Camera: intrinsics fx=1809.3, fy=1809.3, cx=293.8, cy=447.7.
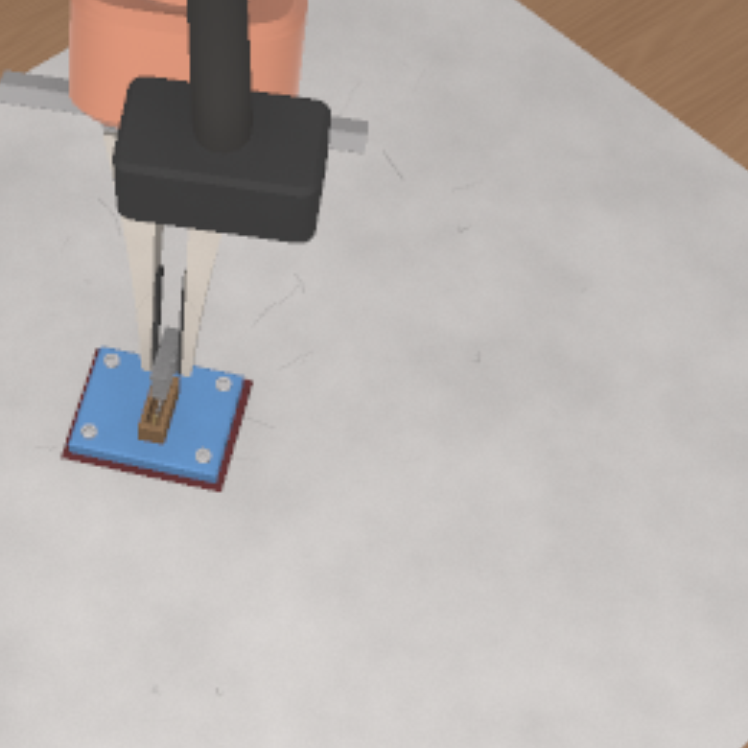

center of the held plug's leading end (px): [165, 376]
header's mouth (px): [158, 401]
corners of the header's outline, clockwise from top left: [158, 377], [172, 380], [159, 425], [144, 422]
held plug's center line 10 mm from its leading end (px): [165, 359]
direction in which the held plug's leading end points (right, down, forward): [-0.06, 0.47, 0.88]
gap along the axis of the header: 17.0 mm
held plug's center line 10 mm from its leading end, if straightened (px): [164, 359]
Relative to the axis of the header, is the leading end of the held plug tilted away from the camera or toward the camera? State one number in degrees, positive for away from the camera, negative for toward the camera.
1
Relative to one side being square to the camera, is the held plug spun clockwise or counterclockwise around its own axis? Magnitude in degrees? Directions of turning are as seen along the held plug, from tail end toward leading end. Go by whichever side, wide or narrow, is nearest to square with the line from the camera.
clockwise, 15 degrees
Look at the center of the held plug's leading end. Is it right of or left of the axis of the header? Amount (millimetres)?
right, 2.6 mm
